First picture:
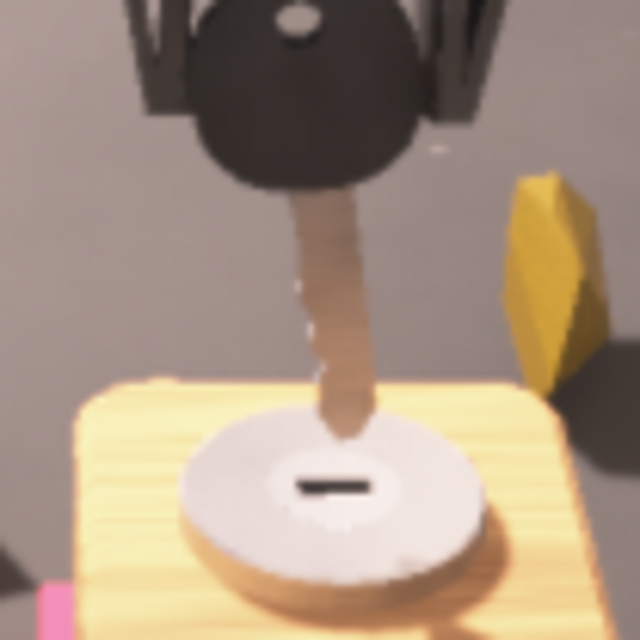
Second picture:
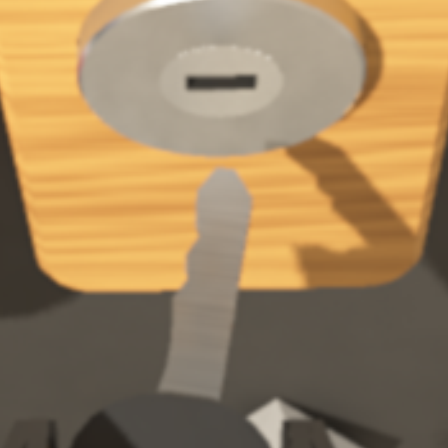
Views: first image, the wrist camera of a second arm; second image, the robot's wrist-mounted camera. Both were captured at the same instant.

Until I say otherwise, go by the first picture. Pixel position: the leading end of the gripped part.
(346, 434)

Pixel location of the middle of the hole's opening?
(334, 487)

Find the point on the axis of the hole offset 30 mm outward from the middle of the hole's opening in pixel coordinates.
(355, 207)

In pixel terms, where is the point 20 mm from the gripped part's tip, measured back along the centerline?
(323, 240)

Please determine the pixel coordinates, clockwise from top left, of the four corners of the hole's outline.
(295, 479), (370, 478), (373, 495), (297, 495)

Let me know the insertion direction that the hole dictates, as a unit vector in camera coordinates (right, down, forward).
[-0.08, 0.83, 0.55]

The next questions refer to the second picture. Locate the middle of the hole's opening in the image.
(221, 82)

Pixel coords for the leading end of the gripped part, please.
(225, 173)

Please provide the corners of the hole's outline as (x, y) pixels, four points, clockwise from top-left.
(185, 75), (256, 73), (256, 89), (186, 90)

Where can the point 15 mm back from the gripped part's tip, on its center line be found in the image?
(202, 305)

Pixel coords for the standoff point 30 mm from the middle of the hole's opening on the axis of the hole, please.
(224, 360)

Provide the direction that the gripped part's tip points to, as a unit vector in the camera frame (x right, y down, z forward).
[0.16, -0.89, 0.42]

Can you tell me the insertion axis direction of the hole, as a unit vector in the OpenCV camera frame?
[0.00, -0.93, 0.37]

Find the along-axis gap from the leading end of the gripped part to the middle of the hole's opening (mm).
8

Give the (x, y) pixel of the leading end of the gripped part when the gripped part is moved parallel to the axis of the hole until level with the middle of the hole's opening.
(224, 101)

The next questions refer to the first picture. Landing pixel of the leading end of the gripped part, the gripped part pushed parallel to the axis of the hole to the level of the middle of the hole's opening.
(340, 508)

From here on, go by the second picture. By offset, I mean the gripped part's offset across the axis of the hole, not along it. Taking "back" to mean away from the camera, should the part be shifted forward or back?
forward

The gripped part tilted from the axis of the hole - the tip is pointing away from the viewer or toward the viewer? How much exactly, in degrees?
4° away

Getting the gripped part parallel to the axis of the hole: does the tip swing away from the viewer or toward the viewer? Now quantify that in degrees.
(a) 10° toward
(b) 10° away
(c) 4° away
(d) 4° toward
d

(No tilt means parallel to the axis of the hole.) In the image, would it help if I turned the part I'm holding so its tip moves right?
No

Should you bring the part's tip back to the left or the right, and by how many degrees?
The left, 9°

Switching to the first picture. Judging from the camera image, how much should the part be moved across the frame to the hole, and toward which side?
1 mm toward the left

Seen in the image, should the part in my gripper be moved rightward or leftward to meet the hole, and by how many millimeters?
Leftward, 1 mm
